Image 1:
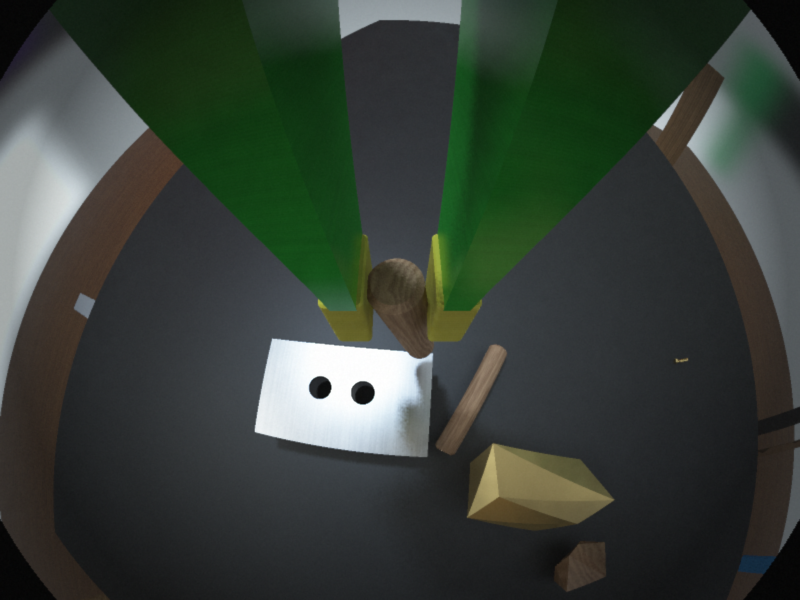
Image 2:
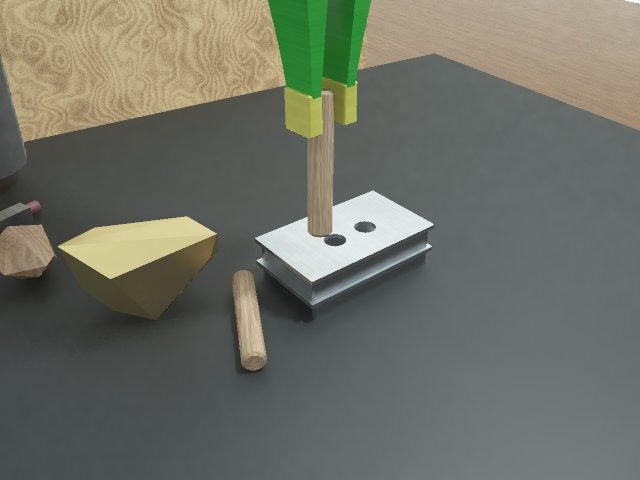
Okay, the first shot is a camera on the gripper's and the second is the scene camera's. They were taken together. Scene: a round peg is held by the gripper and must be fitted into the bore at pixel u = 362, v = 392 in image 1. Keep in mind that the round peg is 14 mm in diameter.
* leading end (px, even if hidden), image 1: (419, 345)
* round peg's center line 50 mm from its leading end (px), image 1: (408, 318)
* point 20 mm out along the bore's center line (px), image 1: (357, 386)
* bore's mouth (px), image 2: (335, 240)
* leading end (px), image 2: (319, 233)
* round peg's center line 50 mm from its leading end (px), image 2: (320, 146)
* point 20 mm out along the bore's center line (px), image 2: (335, 212)
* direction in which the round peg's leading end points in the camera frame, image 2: [-0.01, 0.93, 0.37]
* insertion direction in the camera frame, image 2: [0.01, 0.84, 0.54]
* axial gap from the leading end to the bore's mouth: 26.9 mm
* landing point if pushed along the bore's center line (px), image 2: (320, 272)
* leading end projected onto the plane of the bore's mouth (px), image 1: (416, 359)
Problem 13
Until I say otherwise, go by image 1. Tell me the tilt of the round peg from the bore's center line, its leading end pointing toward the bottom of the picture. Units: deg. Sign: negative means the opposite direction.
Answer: -8
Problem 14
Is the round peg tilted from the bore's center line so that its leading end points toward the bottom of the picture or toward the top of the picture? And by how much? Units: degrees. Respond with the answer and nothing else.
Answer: up, 8°
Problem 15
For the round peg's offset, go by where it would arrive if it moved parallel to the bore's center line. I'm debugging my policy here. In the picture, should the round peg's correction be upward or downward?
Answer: Downward
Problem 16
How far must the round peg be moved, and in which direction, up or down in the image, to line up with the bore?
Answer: 19.8 mm down
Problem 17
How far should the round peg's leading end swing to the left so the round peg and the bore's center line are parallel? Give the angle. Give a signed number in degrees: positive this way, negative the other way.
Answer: 8
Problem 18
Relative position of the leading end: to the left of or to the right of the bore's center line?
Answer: right
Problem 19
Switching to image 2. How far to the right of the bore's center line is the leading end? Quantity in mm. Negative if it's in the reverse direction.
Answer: -9.0
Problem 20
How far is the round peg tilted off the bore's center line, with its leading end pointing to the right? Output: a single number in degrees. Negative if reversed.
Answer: -1
